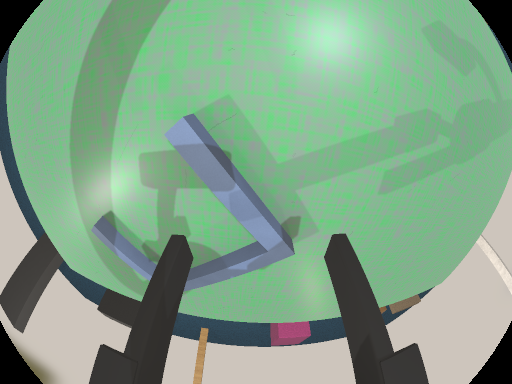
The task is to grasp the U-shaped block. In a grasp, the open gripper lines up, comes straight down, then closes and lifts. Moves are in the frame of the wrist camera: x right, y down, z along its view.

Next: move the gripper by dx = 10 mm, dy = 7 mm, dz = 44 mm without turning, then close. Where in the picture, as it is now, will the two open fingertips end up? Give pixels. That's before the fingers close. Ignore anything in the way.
(221, 240) and (318, 238)

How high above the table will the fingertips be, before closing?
6 mm

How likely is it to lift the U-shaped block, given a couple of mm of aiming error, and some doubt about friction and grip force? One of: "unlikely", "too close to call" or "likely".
likely

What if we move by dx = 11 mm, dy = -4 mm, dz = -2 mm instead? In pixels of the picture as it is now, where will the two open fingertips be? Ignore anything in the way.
(206, 242) and (346, 239)

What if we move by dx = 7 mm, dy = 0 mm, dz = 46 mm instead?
(217, 231) and (314, 230)

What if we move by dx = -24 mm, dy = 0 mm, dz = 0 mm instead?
(155, 244) and (287, 249)

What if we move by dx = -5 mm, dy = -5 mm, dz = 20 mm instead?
(192, 231) and (309, 231)

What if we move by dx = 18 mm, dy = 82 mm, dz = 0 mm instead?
(227, 347) and (332, 340)

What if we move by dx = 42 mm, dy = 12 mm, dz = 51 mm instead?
(260, 244) and (347, 239)

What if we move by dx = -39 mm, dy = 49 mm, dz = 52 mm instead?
(175, 276) and (258, 282)
